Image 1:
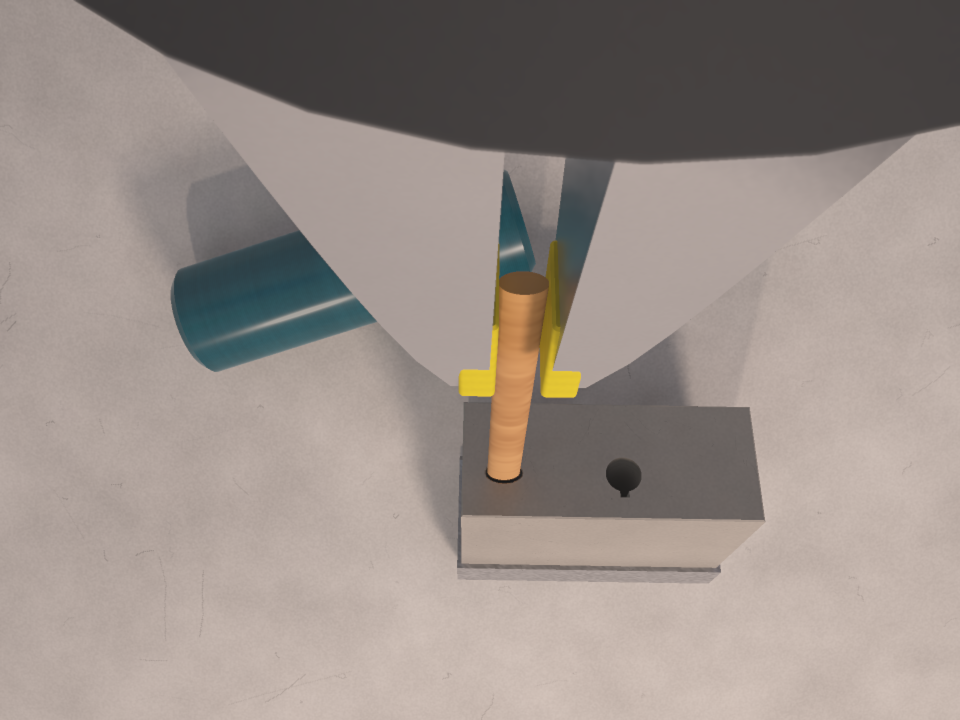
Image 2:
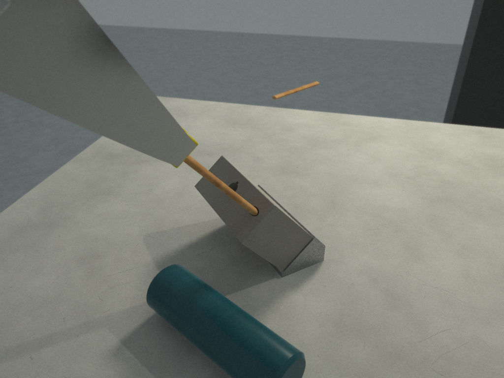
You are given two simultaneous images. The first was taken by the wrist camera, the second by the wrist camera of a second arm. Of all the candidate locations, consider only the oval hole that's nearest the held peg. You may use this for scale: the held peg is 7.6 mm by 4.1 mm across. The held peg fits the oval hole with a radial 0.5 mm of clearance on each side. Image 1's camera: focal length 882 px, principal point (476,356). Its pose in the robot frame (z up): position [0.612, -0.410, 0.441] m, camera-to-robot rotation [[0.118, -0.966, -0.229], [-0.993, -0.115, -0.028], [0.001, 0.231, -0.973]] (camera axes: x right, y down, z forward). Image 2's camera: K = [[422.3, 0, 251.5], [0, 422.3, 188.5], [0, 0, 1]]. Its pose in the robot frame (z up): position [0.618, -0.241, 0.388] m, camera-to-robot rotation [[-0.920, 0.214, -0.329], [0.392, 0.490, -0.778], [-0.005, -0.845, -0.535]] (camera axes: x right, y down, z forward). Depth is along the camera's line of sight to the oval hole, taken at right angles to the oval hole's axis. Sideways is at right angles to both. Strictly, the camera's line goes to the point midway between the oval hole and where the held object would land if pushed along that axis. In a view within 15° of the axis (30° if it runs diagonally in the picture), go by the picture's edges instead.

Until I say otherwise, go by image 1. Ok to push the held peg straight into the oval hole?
Yes. It's lined up and straight, so slide it straight in.
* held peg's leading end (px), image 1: (503,471)
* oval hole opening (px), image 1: (503,472)
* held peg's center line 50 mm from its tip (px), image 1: (513,380)
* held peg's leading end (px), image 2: (253,211)
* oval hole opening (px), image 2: (253,210)
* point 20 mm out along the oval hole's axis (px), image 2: (233,194)
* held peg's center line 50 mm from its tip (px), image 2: (197,166)
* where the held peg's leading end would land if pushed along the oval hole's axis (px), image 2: (253,211)
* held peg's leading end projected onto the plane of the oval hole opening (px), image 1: (503,471)
